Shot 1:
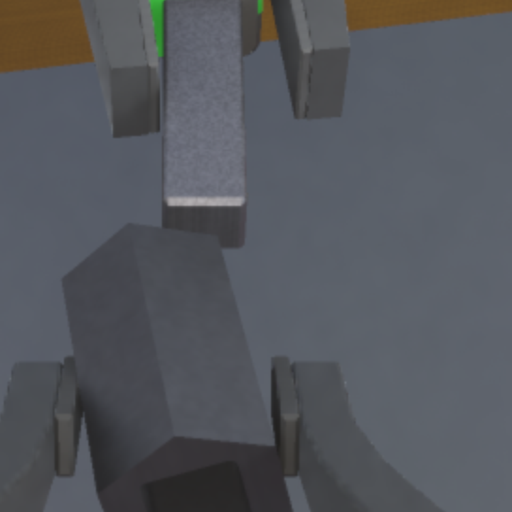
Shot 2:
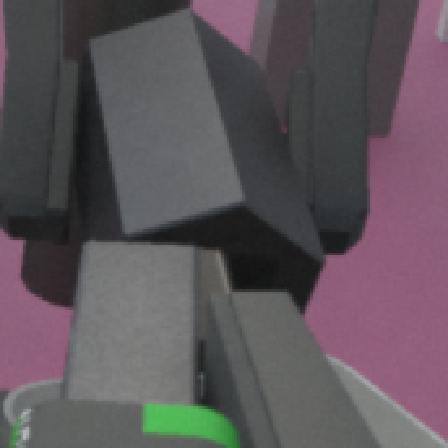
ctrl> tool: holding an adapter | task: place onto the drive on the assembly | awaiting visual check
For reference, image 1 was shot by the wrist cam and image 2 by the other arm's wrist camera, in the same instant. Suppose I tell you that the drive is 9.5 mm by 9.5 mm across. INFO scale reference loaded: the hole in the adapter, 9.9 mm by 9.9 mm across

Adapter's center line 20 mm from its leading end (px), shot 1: (177, 415)
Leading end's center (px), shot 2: (210, 296)
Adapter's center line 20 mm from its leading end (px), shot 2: (178, 164)
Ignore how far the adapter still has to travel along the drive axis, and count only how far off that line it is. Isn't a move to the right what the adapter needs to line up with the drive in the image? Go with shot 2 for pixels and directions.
No
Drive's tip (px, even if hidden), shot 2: (138, 292)
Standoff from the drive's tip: 6 mm
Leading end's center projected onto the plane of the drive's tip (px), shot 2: (211, 328)
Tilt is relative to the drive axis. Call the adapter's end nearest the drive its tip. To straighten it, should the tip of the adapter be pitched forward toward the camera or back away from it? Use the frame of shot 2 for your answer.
The tip should be pitched forward toward the camera.
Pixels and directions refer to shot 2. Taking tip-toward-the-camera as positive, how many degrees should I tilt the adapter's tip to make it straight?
15 degrees
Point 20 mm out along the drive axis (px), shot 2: (145, 202)
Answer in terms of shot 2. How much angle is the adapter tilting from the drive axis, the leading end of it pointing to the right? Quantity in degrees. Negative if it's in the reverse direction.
9
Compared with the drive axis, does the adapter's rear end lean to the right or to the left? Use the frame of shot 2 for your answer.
Left
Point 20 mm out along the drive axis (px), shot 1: (205, 379)
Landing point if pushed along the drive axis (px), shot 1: (149, 243)
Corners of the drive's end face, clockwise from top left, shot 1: (168, 206), (241, 206), (238, 248), (168, 248)
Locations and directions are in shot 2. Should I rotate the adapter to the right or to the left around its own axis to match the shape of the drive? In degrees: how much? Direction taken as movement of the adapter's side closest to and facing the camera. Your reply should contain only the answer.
11 degrees left
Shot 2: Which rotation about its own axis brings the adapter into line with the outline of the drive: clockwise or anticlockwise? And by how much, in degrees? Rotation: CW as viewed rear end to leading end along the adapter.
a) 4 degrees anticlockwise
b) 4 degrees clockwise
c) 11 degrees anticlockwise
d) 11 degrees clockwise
d
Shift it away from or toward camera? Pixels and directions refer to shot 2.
Toward
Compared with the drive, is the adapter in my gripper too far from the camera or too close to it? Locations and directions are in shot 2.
It's too far from the camera.
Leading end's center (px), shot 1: (149, 288)
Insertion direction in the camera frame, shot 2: [-0.12, 0.43, -0.89]
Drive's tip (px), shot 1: (204, 227)
